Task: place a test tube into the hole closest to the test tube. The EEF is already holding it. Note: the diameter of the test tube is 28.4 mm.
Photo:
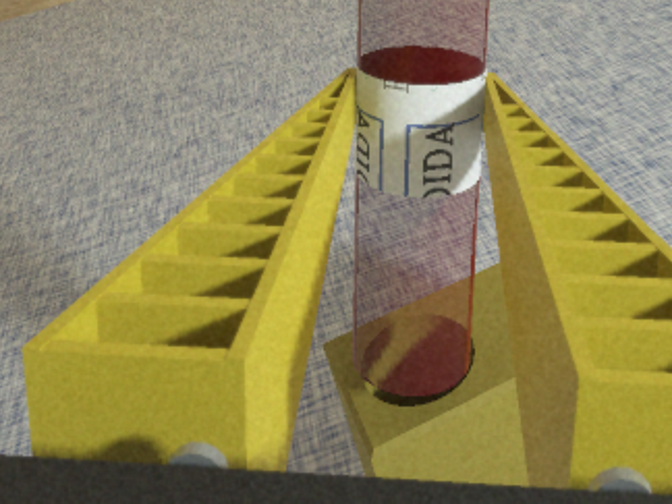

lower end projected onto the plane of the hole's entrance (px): (419, 388)
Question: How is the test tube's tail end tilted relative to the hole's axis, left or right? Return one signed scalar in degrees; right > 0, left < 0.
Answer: 15.2
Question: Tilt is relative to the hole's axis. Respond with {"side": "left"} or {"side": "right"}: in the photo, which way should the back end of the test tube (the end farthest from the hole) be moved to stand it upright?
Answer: {"side": "left"}
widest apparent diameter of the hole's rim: 117 px
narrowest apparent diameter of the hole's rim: 88 px
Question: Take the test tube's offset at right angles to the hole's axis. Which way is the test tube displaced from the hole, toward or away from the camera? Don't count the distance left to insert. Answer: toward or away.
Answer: toward
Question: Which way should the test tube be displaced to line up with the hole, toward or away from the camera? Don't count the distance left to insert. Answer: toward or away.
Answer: away
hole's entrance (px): (417, 357)
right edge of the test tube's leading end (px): (462, 354)
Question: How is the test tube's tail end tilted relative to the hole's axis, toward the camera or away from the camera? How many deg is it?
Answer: 5.2 deg away
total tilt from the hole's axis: 16.1 deg
